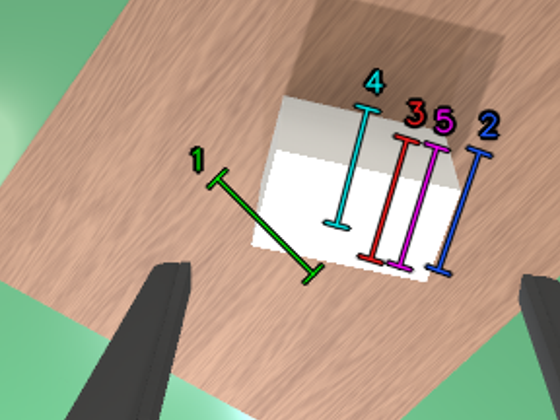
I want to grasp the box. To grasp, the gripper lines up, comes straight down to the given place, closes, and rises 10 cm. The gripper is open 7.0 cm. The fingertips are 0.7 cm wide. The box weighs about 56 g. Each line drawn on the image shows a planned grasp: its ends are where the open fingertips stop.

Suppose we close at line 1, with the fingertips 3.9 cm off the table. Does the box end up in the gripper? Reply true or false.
false
